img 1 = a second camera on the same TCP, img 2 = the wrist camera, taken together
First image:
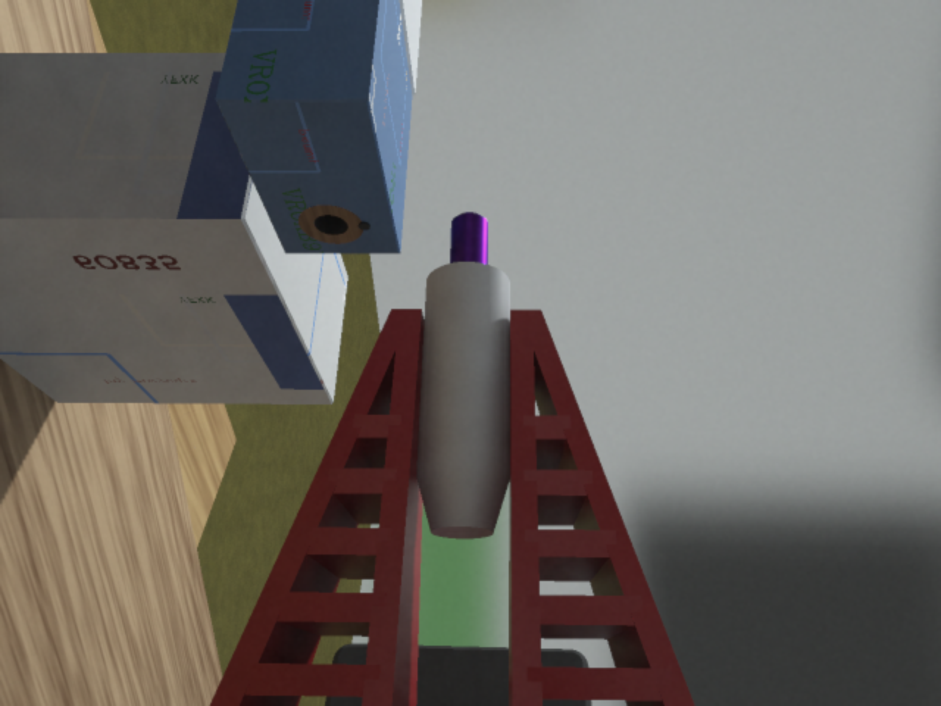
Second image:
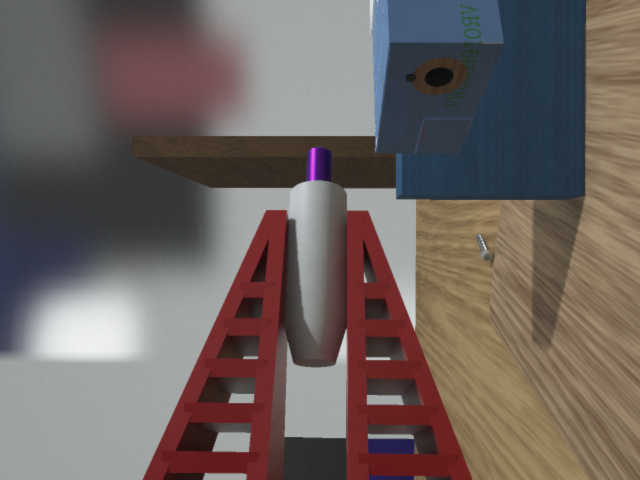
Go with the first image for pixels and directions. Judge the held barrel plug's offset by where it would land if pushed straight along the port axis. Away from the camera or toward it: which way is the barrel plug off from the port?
toward

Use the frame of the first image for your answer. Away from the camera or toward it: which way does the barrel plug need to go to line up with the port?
away

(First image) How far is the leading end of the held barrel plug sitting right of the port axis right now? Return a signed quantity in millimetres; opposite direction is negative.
+21.7

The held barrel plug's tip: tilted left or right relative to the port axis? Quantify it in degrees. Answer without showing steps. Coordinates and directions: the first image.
0°

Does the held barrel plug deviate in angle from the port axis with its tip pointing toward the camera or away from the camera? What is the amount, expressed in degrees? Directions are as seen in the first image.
Toward, 2°

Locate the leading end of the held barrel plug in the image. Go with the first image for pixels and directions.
[469, 219]

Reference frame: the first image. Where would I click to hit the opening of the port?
[331, 225]

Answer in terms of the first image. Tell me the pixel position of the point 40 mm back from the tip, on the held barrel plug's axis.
[463, 483]

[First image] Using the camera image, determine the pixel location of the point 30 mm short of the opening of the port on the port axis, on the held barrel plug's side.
[311, 385]

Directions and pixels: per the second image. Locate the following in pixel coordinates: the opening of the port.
[439, 77]

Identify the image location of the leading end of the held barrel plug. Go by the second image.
[319, 151]

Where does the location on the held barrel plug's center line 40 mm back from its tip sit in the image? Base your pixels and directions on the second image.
[315, 329]

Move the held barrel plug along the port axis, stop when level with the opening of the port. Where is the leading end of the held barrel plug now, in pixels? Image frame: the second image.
[320, 118]

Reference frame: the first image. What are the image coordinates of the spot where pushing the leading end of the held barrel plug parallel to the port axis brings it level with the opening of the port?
[471, 172]

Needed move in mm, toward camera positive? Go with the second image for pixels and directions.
11.4 mm

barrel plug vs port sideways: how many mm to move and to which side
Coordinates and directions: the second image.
25.4 mm, right

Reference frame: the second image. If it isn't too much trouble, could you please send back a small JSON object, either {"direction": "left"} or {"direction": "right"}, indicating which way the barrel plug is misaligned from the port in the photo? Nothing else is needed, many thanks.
{"direction": "left"}

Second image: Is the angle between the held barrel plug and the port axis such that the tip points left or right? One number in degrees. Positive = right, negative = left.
0
